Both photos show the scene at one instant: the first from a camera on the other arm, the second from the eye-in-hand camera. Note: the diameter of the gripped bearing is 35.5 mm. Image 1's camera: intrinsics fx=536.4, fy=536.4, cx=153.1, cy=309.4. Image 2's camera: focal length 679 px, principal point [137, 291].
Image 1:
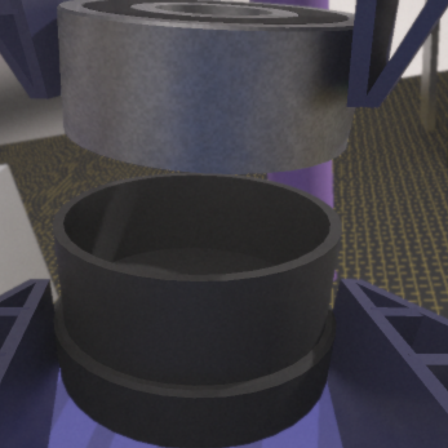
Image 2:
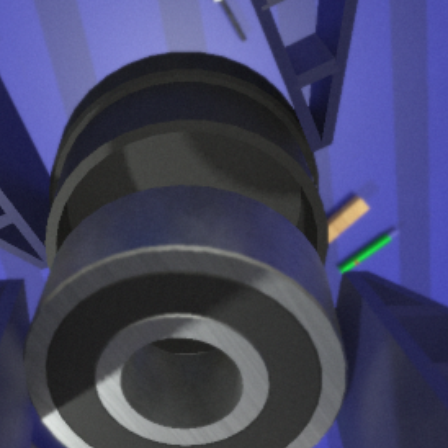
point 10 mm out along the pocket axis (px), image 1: [196, 140]
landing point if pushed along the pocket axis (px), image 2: [183, 264]

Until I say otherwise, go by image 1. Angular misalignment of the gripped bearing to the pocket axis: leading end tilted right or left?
left

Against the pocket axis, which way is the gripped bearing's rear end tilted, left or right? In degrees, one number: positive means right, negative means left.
+3
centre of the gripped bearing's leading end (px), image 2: [185, 313]
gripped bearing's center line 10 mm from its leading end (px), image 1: [210, 40]
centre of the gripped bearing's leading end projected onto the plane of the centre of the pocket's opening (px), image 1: [201, 211]
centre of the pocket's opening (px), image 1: [194, 214]
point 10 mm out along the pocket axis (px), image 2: [187, 297]
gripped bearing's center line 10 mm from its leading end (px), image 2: [182, 366]

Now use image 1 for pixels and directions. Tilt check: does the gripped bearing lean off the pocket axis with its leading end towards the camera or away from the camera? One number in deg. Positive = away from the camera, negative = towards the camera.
+2

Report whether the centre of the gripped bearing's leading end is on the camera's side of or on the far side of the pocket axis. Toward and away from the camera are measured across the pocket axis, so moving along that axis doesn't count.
far side

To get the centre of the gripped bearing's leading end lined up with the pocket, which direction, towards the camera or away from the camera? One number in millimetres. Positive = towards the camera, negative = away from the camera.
+1.3
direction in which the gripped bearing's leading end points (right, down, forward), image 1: [-0.04, 0.83, 0.55]
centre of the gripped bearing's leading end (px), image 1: [203, 127]
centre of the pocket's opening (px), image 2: [185, 254]

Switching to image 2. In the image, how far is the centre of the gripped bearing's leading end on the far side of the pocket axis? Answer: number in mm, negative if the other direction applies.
+1.5

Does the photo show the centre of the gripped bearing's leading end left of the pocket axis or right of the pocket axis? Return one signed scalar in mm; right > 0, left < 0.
-0.4
